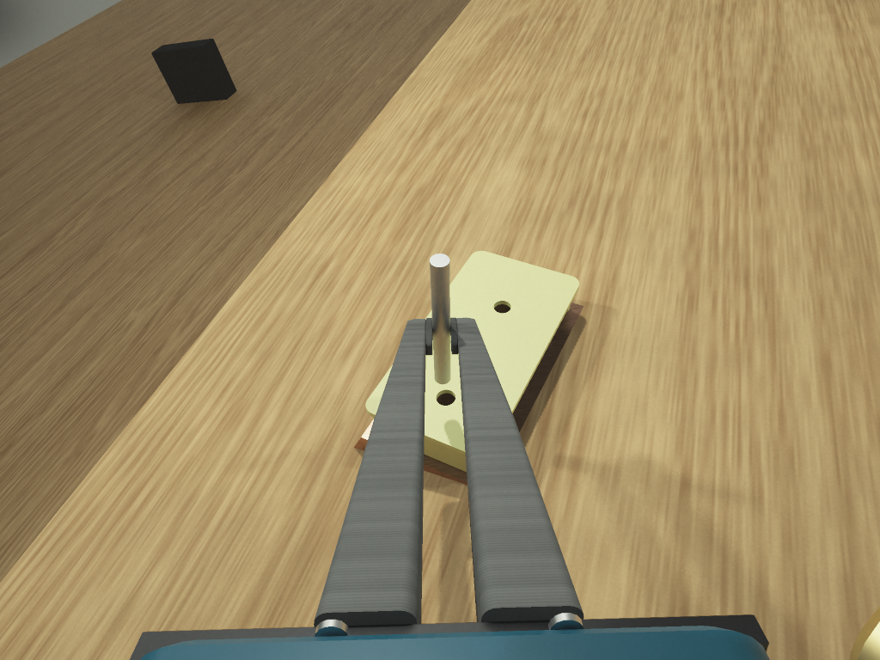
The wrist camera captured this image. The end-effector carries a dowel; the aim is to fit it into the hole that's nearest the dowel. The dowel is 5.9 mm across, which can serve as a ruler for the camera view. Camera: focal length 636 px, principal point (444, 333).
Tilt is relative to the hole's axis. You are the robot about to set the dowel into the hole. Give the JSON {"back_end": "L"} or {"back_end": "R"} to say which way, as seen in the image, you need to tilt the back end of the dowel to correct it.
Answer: {"back_end": "L"}
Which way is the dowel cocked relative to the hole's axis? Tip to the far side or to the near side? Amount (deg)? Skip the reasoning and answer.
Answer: Far side, 1 degree
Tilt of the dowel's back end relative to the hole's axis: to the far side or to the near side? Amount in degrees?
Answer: Near side, 1 degree
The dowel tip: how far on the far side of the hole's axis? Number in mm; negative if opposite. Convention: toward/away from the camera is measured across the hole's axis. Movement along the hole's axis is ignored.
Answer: -4
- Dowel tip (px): (442, 377)
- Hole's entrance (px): (445, 397)
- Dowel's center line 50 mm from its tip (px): (440, 276)
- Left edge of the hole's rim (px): (436, 398)
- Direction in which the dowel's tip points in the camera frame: [0.01, 0.66, 0.75]
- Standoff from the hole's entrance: 17 mm
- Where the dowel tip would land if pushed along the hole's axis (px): (445, 406)
